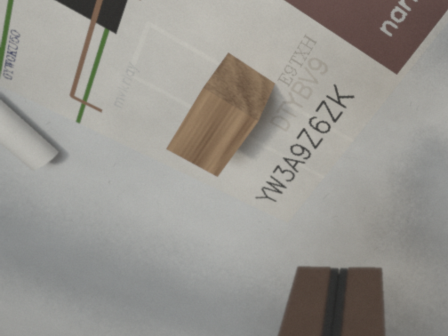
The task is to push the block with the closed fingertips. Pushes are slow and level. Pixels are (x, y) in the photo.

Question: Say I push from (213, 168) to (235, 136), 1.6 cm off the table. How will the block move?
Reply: It slides, and turns counterclockwise by about 30° (seen from above).
